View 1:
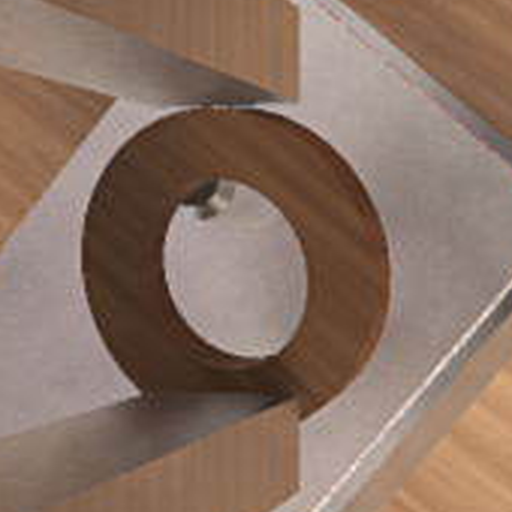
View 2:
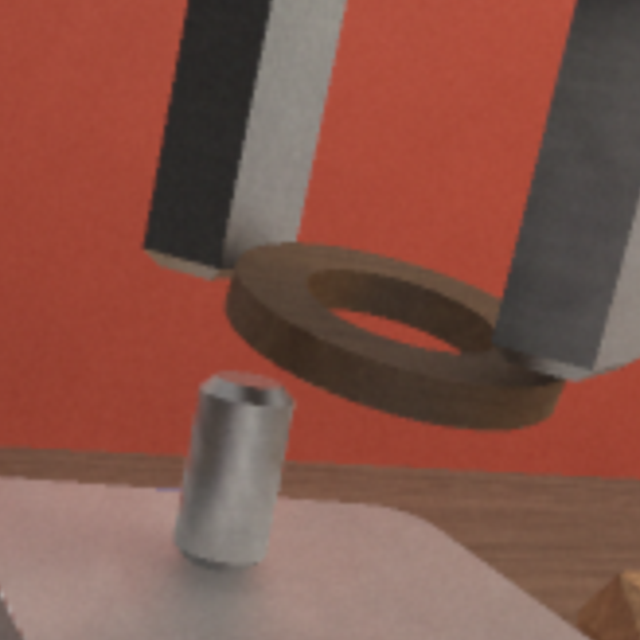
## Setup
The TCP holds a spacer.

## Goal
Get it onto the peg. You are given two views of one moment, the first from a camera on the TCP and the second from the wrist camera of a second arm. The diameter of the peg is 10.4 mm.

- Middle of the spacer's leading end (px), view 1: [243, 267]
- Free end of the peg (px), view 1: [192, 177]
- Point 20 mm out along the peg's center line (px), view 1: [95, 157]
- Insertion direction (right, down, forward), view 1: [0.20, 0.03, 0.98]
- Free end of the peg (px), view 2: [249, 379]
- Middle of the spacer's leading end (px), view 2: [387, 350]
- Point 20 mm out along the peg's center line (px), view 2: [282, 193]
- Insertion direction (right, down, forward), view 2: [-0.14, 0.96, 0.24]
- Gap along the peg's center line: 5.0 mm
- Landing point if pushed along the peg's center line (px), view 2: [378, 396]
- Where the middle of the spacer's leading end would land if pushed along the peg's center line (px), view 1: [261, 267]
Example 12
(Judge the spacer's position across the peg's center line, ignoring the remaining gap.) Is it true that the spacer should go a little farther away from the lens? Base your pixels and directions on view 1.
Yes
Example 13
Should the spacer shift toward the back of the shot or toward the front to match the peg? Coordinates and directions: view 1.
Toward the back
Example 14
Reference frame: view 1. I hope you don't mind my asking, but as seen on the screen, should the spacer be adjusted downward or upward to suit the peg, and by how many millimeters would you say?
Upward, 9.8 mm
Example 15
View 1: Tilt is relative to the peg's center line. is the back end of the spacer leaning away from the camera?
yes
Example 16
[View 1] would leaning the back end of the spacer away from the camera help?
no
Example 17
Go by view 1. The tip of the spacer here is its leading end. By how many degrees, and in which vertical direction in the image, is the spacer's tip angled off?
11° up
